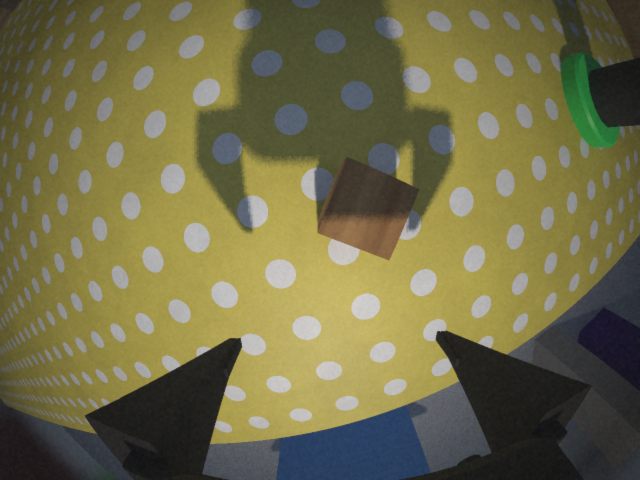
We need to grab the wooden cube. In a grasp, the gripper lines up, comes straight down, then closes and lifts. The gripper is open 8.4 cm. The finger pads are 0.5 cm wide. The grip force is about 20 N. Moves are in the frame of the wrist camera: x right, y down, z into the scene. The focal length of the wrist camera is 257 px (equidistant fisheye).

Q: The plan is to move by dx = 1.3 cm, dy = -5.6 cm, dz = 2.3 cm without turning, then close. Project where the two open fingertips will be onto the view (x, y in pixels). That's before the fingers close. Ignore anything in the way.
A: (277, 213) and (442, 213)

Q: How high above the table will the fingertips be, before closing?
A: 1.7 cm

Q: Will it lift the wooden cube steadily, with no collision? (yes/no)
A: yes

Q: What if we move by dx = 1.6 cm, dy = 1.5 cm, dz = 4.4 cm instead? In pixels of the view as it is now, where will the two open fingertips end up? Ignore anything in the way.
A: (290, 338) and (426, 331)

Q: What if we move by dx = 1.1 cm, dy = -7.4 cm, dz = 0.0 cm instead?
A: (266, 162) and (459, 167)

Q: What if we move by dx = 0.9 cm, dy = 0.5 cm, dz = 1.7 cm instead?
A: (270, 339) and (436, 331)

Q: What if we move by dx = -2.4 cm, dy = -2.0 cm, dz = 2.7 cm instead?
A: (212, 284) and (372, 284)
